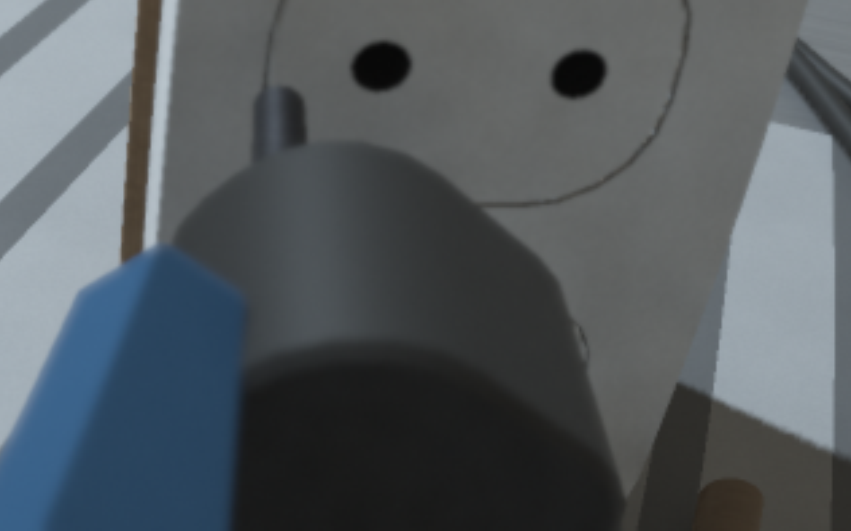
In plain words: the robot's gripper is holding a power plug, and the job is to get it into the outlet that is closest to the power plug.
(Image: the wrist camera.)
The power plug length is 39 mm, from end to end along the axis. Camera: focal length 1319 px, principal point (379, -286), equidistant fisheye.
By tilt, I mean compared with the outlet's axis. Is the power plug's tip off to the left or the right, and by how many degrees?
The right, 3°
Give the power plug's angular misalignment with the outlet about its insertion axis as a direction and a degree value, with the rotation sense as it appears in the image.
clockwise 40 deg
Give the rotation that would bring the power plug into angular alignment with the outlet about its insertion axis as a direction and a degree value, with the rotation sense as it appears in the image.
anticlockwise 40 deg
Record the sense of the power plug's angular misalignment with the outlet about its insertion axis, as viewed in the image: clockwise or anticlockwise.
clockwise
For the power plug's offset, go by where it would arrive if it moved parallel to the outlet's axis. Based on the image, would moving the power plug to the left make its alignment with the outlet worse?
Yes
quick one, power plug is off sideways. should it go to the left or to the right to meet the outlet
to the right
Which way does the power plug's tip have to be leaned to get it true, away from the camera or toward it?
Toward
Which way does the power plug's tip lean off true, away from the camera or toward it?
Away
